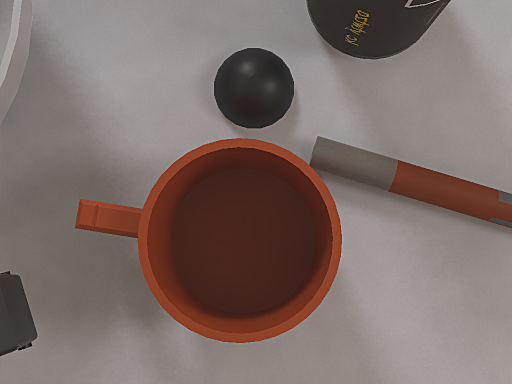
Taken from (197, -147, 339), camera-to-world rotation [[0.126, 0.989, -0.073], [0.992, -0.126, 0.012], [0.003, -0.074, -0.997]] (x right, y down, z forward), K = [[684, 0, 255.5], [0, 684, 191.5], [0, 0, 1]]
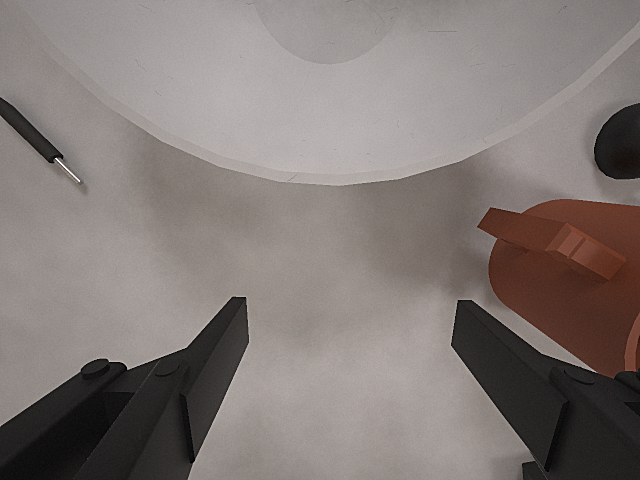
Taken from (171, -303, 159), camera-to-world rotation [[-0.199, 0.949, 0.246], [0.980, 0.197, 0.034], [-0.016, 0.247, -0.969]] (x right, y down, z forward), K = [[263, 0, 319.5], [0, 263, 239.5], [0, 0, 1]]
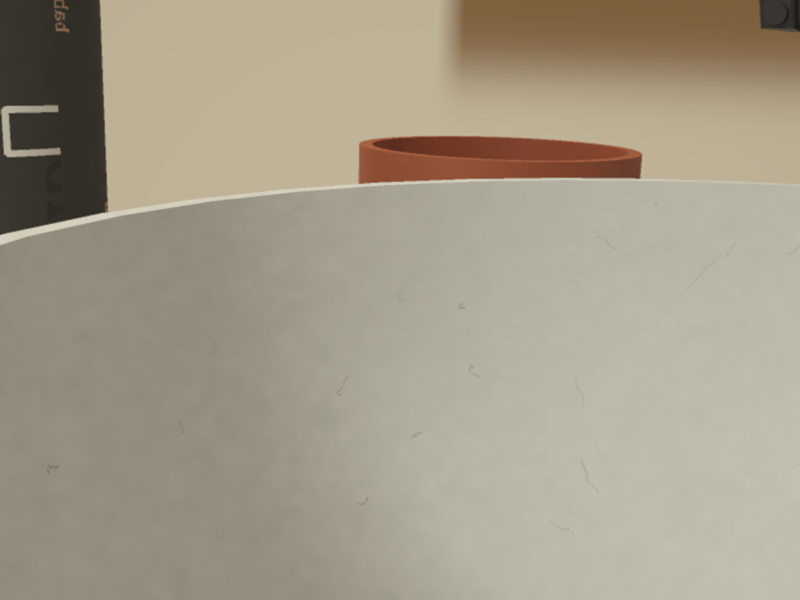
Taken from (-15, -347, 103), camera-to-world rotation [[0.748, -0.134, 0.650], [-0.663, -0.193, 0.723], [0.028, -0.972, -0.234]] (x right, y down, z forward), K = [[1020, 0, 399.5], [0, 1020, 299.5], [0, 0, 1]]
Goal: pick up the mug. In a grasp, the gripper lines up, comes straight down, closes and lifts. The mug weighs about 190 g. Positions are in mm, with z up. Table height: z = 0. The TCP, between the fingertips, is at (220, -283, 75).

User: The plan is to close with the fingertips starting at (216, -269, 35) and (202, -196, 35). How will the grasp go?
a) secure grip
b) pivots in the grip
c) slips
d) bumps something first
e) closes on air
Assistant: d
